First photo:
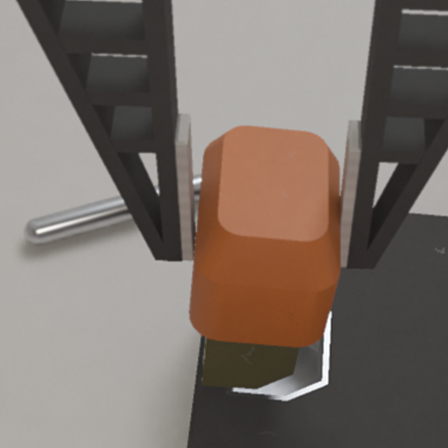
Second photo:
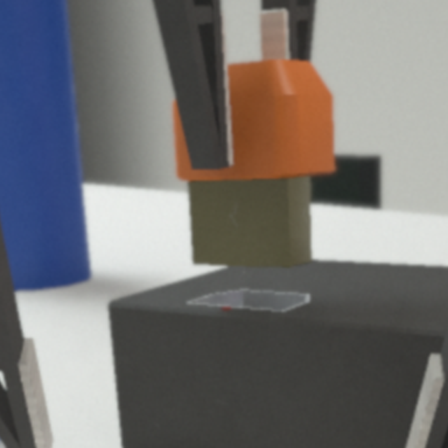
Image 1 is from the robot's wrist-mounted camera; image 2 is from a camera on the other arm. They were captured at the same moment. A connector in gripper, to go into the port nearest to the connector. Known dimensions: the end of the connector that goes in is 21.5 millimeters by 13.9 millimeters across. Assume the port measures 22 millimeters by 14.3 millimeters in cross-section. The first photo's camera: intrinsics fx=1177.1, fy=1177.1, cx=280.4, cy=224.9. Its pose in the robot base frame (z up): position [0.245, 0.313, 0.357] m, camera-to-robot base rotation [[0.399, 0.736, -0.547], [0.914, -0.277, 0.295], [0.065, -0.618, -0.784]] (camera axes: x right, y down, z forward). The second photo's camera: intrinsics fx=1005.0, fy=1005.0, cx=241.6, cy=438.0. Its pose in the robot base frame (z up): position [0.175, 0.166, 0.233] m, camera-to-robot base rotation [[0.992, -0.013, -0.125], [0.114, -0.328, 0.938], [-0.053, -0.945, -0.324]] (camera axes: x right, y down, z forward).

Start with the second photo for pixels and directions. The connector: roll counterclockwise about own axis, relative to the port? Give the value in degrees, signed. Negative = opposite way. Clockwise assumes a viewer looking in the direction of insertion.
+2

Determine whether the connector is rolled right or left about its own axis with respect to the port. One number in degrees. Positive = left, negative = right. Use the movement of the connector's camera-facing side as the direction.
-2

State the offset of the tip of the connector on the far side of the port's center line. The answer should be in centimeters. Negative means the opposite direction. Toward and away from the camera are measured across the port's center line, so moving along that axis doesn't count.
-0.7

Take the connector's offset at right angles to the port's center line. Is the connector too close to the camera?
Yes.

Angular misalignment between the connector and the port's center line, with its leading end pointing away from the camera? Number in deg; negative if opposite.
-3

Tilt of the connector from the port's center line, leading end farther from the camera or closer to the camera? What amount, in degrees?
3 degrees closer
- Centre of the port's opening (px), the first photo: x=281, y=337
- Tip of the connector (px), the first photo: x=250, y=330
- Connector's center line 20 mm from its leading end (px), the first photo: x=262, y=252
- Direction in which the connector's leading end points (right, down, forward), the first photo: [-0.11, 0.63, 0.77]
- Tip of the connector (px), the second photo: x=259, y=262
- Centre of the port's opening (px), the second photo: x=254, y=299
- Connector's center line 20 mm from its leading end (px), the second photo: x=254, y=153
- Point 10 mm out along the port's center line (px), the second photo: x=252, y=249
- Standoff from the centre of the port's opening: 0.9 cm
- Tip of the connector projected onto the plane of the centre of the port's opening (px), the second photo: x=261, y=306
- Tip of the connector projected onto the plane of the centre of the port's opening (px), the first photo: x=247, y=359

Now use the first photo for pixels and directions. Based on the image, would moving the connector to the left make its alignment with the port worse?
Yes
